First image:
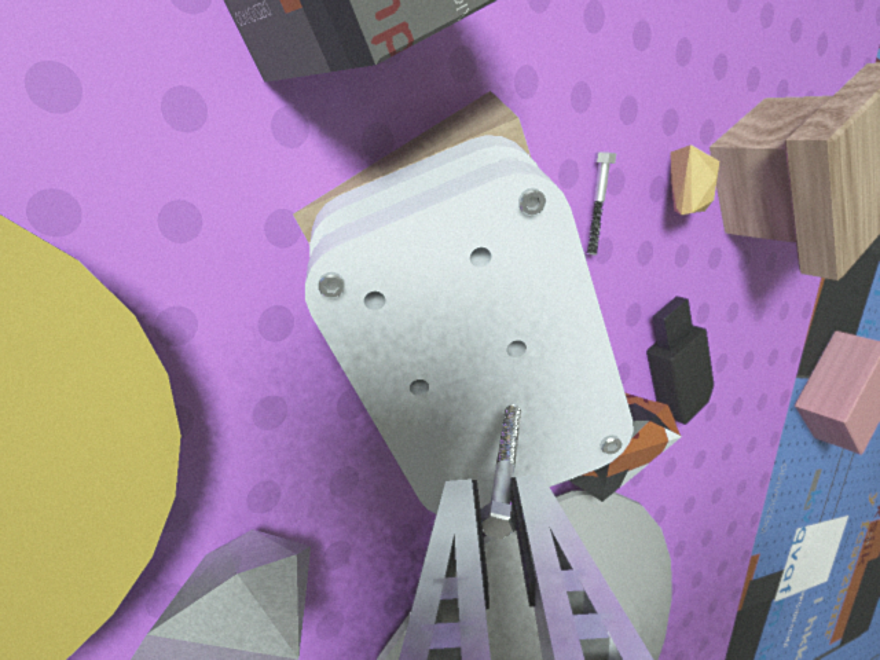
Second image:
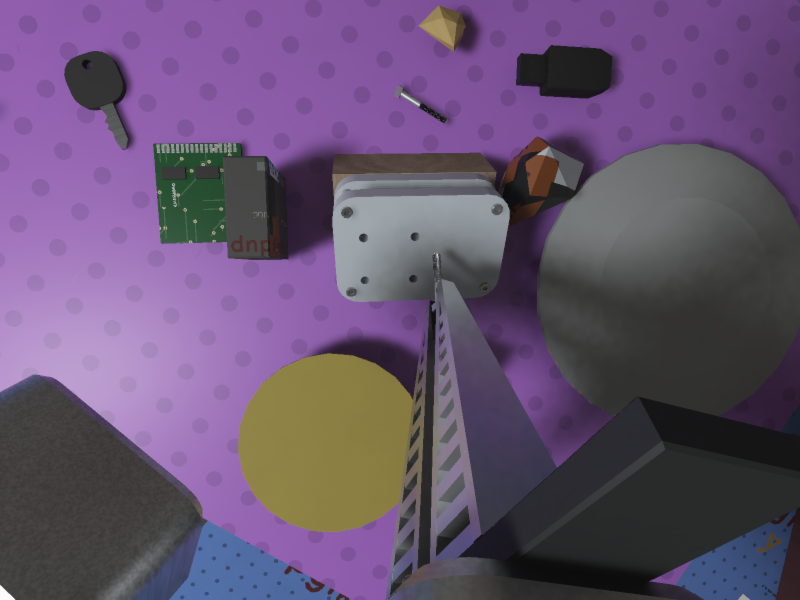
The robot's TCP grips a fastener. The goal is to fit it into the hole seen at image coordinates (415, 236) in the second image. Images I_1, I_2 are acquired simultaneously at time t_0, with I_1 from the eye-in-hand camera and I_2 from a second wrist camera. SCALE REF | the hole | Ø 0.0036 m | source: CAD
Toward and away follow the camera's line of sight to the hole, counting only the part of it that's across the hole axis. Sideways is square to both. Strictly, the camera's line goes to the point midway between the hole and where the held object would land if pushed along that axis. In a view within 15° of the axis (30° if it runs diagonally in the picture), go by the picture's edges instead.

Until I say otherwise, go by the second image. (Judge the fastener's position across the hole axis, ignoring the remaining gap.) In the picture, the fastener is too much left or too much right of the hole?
Too much right
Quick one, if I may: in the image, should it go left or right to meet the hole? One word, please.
left
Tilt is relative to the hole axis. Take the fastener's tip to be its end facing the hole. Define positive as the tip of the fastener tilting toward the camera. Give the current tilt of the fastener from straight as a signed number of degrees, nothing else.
15
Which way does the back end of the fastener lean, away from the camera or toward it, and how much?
Away from the camera, 15 degrees.
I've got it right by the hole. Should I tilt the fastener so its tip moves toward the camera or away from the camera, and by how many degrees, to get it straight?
Tip away from the camera, 15°
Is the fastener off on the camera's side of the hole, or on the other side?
the other side
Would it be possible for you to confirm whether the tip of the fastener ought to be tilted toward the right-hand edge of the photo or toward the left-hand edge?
It ought to be tilted toward the left-hand edge.
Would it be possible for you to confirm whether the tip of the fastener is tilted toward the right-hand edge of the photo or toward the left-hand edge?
It is tilted toward the right-hand edge.
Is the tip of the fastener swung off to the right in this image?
Yes.
